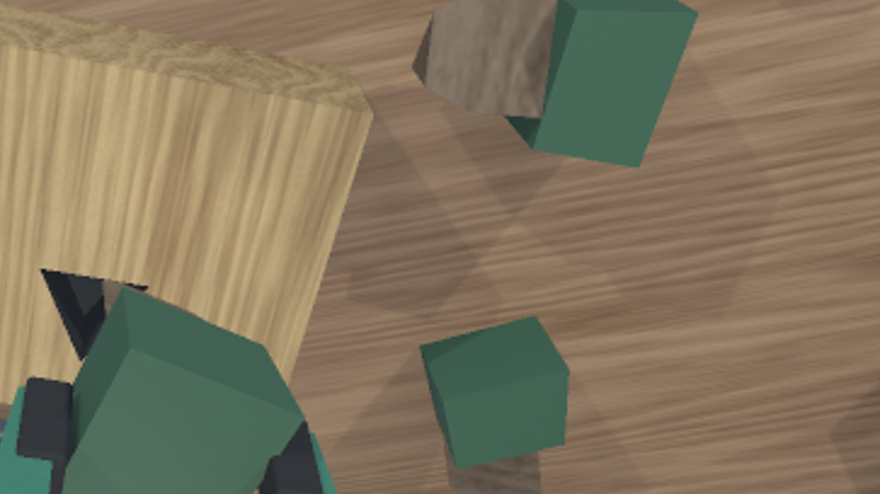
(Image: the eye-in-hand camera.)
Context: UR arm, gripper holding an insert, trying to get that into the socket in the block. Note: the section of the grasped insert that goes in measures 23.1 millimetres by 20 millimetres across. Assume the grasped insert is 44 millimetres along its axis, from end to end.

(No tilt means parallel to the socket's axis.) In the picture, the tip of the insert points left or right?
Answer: left
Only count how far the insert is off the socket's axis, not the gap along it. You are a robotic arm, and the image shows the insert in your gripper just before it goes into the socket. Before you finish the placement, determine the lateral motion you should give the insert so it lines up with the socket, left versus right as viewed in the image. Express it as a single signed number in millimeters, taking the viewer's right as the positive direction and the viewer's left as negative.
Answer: -10 mm
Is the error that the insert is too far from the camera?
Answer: No
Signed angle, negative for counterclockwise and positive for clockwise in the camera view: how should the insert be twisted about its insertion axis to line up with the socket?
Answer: -16°
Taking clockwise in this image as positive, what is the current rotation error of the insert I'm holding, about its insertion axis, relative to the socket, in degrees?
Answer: +16°
